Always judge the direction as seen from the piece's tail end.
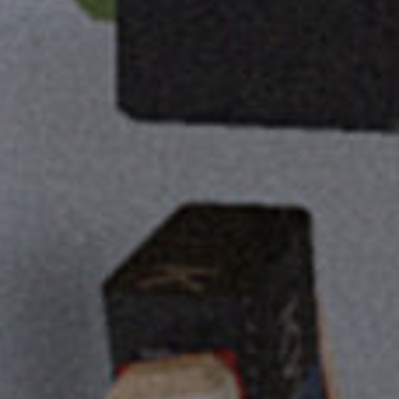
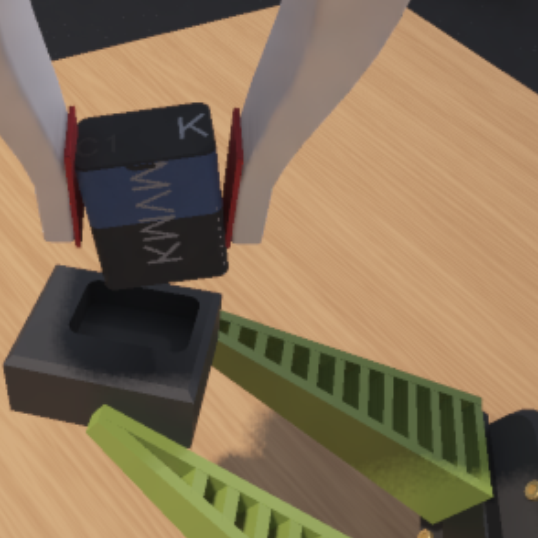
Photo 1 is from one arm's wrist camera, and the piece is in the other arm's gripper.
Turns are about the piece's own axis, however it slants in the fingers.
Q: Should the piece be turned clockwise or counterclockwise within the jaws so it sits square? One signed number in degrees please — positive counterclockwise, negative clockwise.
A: -3
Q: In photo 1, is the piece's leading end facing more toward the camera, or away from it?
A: toward
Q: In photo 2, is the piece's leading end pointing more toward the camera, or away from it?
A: away
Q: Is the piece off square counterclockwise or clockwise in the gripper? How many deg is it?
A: counterclockwise, 3°
